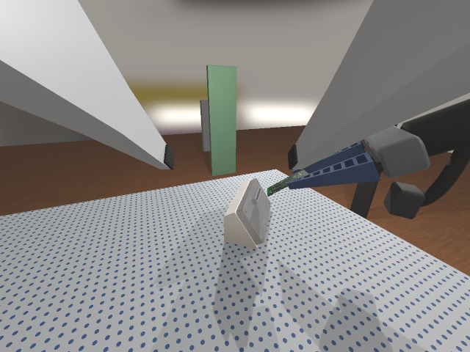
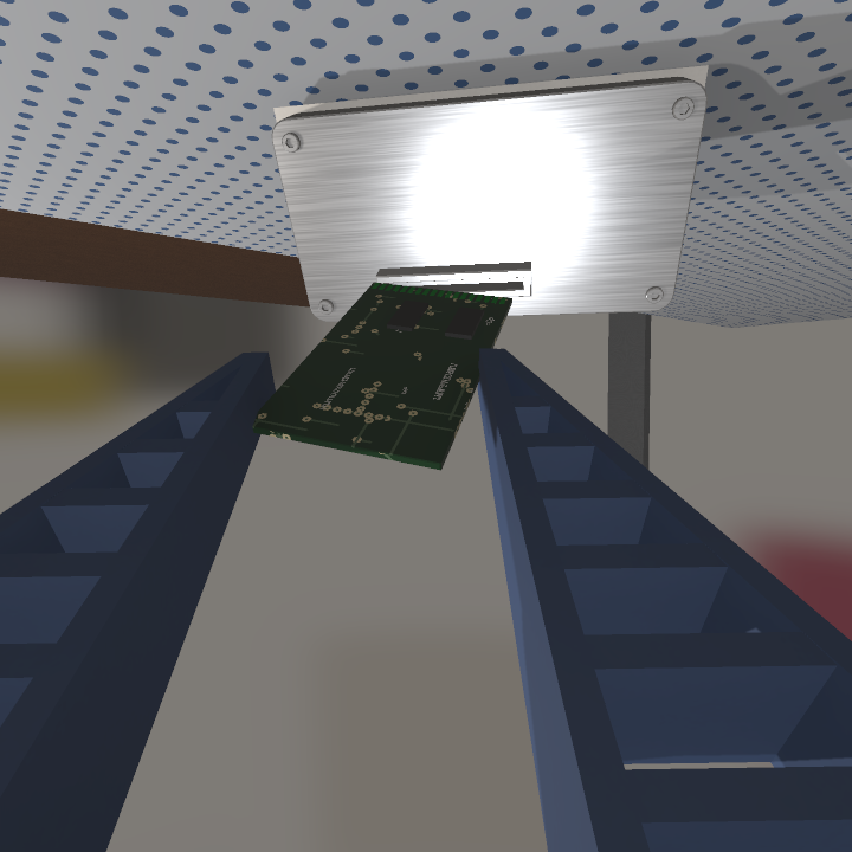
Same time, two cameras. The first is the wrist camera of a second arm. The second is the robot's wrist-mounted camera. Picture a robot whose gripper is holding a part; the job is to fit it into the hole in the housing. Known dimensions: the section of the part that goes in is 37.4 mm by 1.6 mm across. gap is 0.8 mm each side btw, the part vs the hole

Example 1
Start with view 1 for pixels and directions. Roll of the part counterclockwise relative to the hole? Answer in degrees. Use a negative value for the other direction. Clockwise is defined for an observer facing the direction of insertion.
-5

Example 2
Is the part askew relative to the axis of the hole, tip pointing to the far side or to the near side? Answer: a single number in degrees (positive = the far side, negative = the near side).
-9

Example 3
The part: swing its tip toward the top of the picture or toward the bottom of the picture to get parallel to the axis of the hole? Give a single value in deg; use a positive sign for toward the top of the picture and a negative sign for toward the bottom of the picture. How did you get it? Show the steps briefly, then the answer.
Tip at (267, 192)
50 mm back along its center line: (297, 176)
If it were straight, that would be at (299, 179)
The difference has a component of 3.6 px toward the top of the picture
At about 0.7 px/mm, that's 3.6 / 0.7 = 5.1 mm
Its rear end leans asin(5.1 / 50) = 6° that way, so its tip points toward the bottom of the picture
Answer: 6

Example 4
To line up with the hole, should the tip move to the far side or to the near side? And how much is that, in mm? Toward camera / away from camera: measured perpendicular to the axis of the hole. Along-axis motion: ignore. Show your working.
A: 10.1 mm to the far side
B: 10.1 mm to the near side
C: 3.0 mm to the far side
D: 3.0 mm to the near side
View 1: tip at (267, 192), hole at (258, 193)
View 2: tip at (441, 292), hole at (453, 286)
Let g be the gap along the axis, d the offset away from view 1's camera, and s the offset downward in view 1
s ≈ 2.8 mm
In view 1 it looks 13.2 mm out along the axis: 0.94 g + 0.33 d = 13.2
In view 2 it looks -2.7 mm across the axis (right is positive): -1.0 d + 0.1 s = -2.7
Solving: g = 13.0 mm, d = 3.0 mm
Answer: D
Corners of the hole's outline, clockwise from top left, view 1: (259, 187), (260, 189), (257, 200), (256, 199)
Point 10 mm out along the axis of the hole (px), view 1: (264, 191)
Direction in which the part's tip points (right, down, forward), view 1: [-0.84, 0.49, 0.24]
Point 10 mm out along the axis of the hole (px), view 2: (449, 301)
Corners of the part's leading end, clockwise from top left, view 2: (374, 281), (512, 297), (512, 303), (374, 287)
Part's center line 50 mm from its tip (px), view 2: (367, 403)
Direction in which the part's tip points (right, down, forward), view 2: [0.30, -0.61, 0.73]
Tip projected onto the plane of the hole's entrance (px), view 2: (446, 274)
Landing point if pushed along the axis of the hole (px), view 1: (260, 195)

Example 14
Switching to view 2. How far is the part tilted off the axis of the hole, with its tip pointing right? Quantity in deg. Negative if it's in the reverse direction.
9

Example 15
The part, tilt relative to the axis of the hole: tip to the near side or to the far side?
Near side

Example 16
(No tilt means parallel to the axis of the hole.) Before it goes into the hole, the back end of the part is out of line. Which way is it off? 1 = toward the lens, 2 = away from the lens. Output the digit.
2
